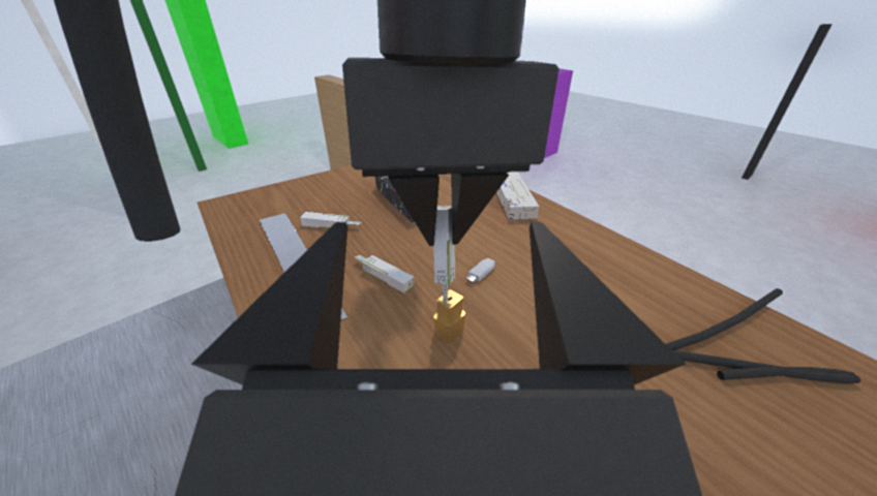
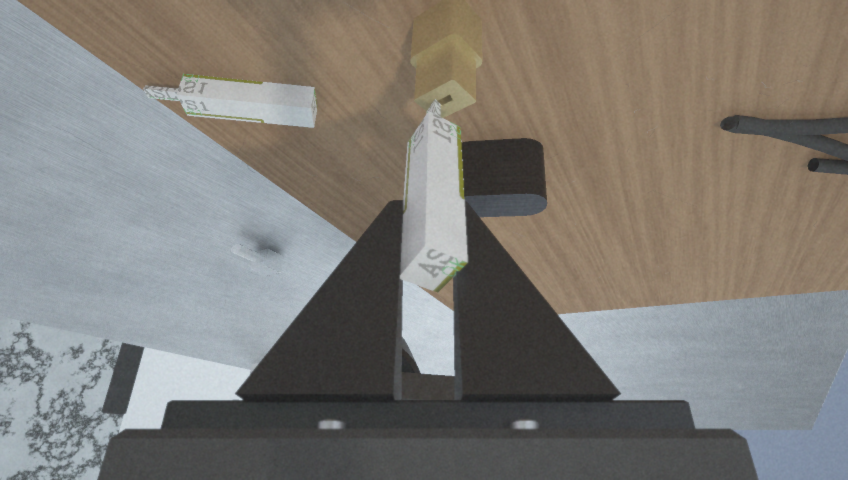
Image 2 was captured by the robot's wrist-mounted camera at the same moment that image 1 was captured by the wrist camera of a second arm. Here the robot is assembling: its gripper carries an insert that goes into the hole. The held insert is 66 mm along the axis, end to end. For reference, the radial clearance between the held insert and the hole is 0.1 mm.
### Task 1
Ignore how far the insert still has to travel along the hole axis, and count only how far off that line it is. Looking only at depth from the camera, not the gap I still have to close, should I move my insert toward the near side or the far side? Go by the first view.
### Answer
Toward the far side.
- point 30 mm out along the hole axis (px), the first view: (450, 265)
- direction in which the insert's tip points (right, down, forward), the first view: [0.03, 0.96, 0.29]
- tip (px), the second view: (433, 107)
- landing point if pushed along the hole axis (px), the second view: (434, 104)

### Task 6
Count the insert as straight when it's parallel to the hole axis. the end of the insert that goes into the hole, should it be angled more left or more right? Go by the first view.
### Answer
left

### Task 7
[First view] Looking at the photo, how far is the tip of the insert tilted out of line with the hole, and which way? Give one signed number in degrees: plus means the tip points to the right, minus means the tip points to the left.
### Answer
2.5°

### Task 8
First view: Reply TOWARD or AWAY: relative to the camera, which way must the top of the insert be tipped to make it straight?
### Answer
TOWARD

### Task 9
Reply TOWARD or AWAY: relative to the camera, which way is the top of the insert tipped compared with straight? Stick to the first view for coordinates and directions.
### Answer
AWAY
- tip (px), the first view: (445, 300)
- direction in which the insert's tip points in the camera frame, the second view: [0.01, -0.73, 0.69]
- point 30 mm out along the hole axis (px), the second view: (442, 185)
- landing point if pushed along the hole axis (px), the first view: (445, 301)
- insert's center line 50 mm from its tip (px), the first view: (443, 231)
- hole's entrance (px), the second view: (445, 101)

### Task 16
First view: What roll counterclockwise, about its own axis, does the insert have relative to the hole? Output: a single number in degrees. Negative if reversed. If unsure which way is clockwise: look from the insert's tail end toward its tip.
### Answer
21.7

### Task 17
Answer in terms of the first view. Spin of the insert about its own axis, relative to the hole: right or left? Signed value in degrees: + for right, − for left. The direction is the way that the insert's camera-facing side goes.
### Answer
21.7
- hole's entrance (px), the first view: (449, 298)
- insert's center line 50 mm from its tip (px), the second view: (432, 220)

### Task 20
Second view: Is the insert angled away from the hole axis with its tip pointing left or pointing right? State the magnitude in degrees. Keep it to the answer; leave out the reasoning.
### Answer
left, 1.2 degrees

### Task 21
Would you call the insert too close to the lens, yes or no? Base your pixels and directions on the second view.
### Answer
No

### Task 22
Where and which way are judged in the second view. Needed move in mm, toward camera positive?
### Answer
1.8 mm
